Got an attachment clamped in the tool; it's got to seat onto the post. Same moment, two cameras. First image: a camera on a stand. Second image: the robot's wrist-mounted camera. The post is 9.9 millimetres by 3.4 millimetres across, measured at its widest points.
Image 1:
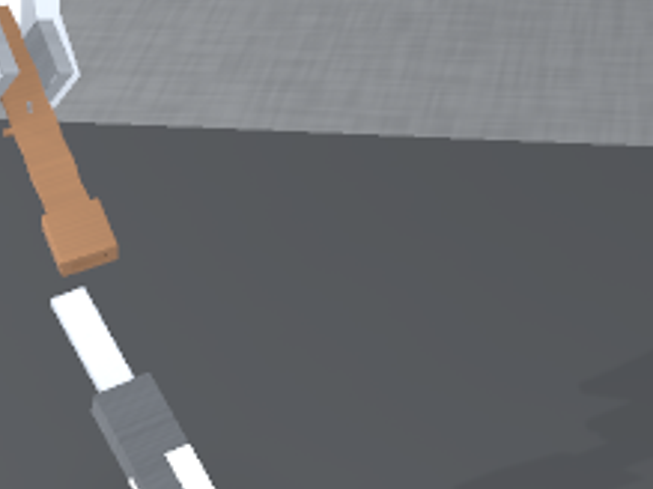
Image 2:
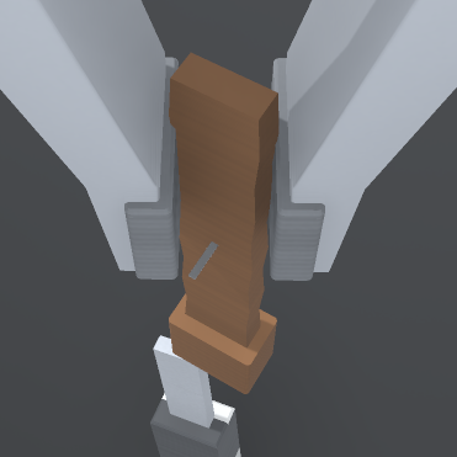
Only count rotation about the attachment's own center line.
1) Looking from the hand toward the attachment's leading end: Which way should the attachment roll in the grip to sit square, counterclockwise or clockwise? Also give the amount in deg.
30° counterclockwise
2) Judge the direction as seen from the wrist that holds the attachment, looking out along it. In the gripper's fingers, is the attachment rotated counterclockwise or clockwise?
clockwise
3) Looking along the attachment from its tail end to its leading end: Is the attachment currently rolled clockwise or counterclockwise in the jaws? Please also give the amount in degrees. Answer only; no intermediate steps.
30° clockwise
